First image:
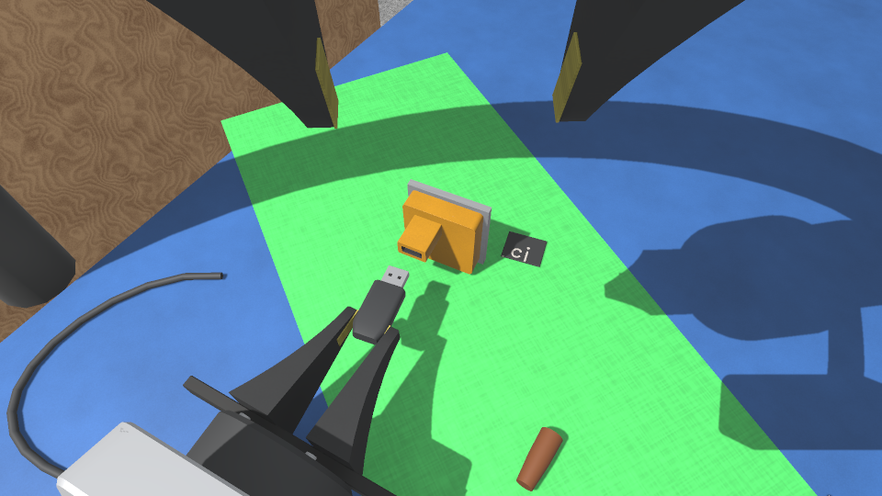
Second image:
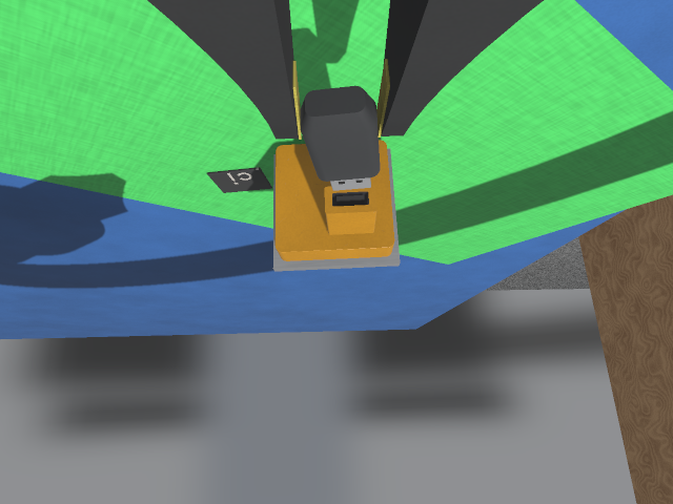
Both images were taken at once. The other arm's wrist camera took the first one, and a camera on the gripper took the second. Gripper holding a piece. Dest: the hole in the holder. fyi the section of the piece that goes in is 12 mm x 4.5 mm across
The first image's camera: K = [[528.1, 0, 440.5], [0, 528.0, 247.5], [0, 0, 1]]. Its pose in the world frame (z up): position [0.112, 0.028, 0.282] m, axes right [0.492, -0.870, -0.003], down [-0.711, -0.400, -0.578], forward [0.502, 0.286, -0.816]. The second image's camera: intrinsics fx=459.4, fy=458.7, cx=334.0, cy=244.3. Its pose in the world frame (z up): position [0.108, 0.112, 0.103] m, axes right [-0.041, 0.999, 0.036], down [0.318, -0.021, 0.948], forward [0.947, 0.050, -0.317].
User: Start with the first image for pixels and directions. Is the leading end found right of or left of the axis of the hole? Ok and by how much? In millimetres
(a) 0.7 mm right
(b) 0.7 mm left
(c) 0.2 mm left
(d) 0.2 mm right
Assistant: b
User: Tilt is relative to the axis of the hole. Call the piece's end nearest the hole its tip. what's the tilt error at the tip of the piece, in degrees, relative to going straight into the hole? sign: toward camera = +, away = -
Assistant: -3.3°
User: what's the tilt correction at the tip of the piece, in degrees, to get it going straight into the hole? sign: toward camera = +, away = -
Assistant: +3.3°
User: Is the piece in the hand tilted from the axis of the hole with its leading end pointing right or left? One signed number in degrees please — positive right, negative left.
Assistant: -3.9
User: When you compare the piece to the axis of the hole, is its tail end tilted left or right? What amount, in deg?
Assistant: 3.9° right
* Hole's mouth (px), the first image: (411, 252)
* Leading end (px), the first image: (399, 270)
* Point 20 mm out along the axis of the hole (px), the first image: (394, 279)
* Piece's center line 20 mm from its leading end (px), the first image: (384, 299)
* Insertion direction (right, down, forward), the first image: [0.42, -0.74, 0.52]
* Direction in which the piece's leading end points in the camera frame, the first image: [0.34, -0.75, 0.57]
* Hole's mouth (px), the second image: (350, 198)
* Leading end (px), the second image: (351, 182)
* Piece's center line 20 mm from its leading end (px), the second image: (345, 152)
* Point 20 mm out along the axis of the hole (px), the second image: (350, 171)
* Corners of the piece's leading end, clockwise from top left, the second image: (332, 178), (370, 174), (371, 187), (332, 191)
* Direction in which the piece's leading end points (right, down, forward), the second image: [0.12, 0.28, 0.95]
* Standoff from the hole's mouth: 14.2 mm
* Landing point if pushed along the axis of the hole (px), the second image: (351, 201)
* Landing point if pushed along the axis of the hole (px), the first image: (410, 251)
